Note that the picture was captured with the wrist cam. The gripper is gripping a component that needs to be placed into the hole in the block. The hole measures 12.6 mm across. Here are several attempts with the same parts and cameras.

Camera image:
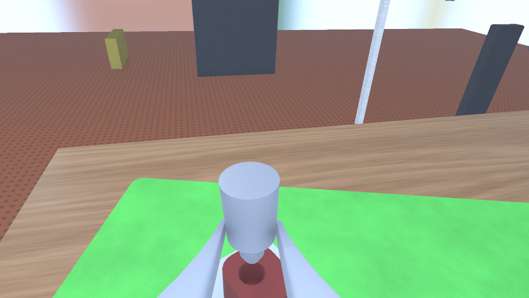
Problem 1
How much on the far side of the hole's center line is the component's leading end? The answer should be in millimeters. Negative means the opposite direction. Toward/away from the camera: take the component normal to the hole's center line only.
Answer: 3
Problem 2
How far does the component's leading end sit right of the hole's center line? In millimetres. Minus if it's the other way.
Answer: 0
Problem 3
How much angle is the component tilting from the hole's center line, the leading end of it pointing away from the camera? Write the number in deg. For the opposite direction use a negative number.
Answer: 1
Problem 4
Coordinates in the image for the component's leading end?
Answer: (252, 257)
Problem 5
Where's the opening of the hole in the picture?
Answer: (251, 272)
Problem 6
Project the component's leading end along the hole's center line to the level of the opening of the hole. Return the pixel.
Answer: (252, 266)
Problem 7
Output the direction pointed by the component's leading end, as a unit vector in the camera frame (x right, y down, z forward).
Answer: [0.00, 0.84, 0.54]

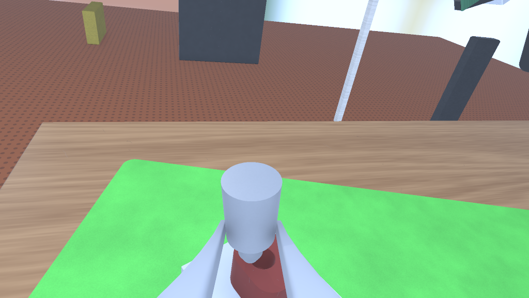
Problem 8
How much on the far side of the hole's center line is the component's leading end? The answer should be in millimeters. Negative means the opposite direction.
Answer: -3
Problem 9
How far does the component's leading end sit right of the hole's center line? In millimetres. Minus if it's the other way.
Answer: -6
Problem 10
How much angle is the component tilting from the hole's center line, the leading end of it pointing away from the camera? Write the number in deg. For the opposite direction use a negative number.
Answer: 1
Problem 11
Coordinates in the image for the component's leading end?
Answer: (250, 257)
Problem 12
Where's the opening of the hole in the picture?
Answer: (262, 257)
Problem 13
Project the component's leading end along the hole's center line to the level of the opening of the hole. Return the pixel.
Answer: (249, 260)
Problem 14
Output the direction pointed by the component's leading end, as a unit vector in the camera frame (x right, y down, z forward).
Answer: [-0.04, 0.83, 0.55]

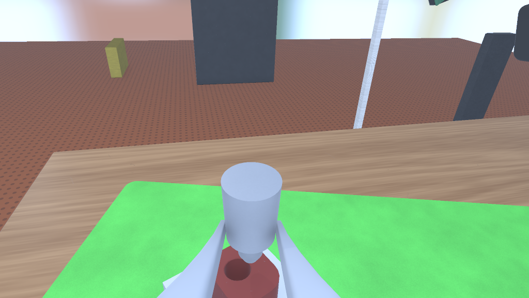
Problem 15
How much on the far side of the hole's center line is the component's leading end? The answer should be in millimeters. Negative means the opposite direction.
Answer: 2
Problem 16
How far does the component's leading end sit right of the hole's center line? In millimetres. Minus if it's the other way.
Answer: 6
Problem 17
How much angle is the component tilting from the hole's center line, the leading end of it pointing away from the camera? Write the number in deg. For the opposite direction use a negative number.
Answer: 3
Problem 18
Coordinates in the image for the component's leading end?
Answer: (250, 257)
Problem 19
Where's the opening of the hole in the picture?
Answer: (237, 268)
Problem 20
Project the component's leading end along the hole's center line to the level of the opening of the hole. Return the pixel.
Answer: (250, 266)
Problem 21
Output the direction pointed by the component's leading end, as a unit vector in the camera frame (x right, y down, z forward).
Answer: [-0.04, 0.83, 0.55]

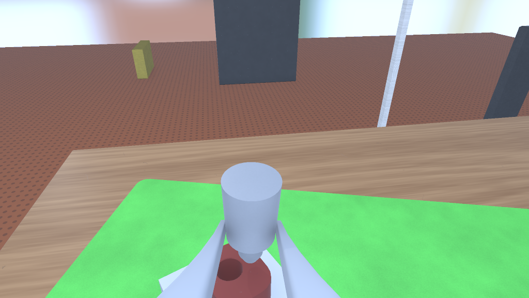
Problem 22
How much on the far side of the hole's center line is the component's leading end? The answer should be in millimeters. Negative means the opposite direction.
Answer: 2
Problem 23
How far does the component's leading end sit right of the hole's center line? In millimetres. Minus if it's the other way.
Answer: 10
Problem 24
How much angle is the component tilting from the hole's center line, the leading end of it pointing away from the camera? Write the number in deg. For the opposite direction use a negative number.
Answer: 3
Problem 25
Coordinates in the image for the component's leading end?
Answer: (250, 257)
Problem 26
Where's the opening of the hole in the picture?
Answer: (229, 268)
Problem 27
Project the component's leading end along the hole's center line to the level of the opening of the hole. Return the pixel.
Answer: (250, 263)
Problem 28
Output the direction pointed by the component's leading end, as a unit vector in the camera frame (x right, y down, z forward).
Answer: [-0.04, 0.83, 0.55]

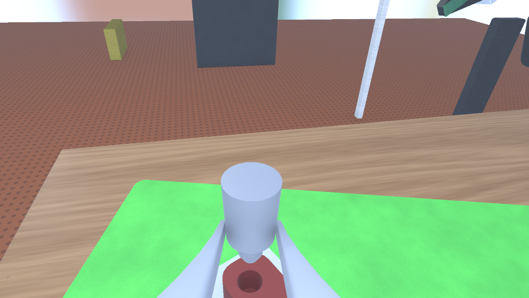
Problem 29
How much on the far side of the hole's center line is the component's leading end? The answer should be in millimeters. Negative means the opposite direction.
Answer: 0
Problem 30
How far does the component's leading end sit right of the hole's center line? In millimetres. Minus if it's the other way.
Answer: 0
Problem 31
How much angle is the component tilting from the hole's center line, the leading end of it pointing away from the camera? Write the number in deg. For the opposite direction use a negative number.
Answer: 0
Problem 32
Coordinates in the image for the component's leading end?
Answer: (250, 257)
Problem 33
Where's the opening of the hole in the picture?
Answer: (249, 280)
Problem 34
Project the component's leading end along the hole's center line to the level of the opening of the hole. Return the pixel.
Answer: (249, 280)
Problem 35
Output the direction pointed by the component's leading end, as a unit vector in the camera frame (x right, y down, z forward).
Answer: [-0.04, 0.83, 0.55]

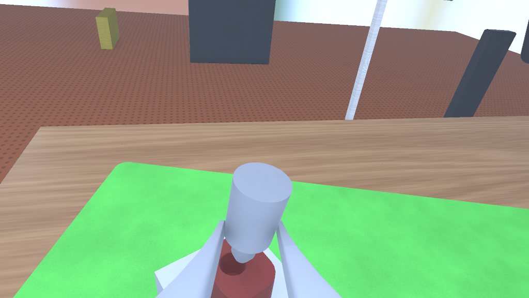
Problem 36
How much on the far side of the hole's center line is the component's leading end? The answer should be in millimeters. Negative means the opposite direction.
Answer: 2
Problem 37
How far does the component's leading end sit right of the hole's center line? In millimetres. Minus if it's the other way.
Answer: 4
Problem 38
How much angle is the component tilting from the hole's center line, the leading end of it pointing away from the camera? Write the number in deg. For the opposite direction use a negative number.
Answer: 0
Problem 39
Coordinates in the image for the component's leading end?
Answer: (241, 256)
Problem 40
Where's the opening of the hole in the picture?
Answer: (233, 263)
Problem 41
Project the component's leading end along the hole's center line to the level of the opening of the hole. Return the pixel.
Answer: (241, 259)
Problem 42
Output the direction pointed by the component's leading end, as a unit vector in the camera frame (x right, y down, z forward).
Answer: [-0.22, 0.82, 0.53]

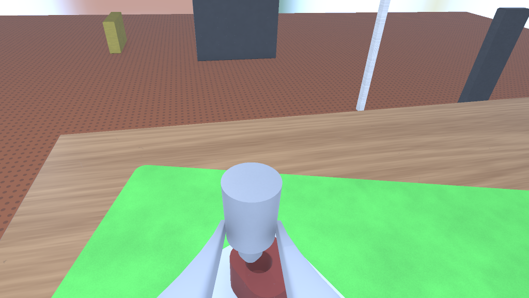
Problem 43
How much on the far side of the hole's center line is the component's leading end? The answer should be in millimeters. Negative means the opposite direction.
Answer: 1
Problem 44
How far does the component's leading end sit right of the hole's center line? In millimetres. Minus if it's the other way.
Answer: -4
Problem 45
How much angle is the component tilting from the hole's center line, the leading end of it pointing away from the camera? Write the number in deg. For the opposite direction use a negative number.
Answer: 0
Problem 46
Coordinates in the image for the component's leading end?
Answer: (250, 256)
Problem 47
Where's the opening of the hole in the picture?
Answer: (259, 260)
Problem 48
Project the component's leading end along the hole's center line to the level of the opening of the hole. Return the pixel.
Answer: (250, 259)
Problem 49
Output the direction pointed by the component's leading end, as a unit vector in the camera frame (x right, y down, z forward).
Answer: [-0.04, 0.82, 0.56]

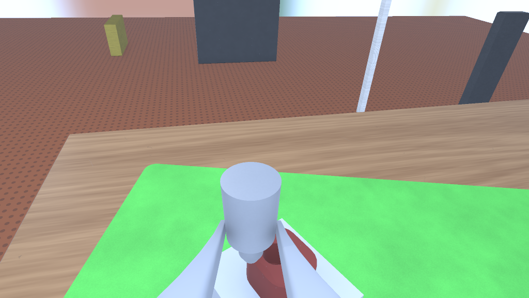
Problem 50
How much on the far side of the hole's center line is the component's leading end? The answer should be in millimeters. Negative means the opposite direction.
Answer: -5
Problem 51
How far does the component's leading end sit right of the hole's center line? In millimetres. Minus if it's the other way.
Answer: -12
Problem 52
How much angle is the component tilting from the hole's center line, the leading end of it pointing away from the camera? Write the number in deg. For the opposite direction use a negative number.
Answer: -1
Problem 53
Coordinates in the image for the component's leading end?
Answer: (250, 257)
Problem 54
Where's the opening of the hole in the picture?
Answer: (275, 253)
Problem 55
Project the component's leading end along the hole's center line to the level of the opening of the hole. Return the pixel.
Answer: (250, 260)
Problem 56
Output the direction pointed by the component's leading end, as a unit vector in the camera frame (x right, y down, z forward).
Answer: [-0.02, 0.84, 0.55]
